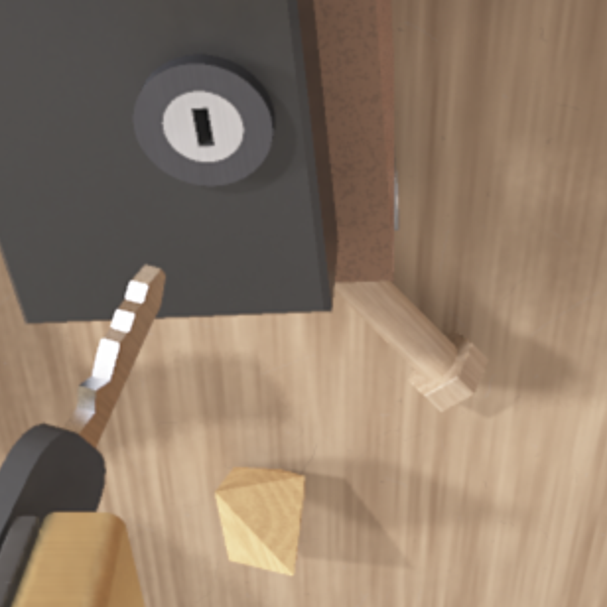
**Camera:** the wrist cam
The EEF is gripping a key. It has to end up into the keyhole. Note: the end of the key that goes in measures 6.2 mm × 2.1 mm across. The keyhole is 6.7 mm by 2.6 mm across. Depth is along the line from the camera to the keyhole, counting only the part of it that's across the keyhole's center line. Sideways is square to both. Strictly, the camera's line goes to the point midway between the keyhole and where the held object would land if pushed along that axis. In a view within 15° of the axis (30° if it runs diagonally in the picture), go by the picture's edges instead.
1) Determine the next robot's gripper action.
Tilt the key's tail end 5° to the right and 31° toward the viewer, pivoting on its tip. Roll it 3° anticlockwise, as seen from its tail end. Shift the key 0.6 mm to the left and 0.6 mm away from the viewer. Then push it straight in.
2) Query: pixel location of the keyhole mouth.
(203, 127)
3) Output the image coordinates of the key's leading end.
(155, 270)
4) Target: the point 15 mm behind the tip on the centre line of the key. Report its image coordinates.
(100, 387)
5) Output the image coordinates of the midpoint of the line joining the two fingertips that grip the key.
(9, 566)
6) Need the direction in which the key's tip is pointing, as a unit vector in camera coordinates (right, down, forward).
[0.28, -0.82, 0.50]
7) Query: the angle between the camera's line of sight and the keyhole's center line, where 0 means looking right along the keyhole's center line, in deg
31°
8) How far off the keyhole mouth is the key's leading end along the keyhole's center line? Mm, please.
36.3 mm
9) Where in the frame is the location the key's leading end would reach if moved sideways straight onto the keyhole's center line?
(149, 272)
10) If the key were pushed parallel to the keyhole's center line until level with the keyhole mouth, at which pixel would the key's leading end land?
(207, 125)
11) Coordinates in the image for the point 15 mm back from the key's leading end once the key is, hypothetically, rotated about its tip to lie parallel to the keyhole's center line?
(124, 357)
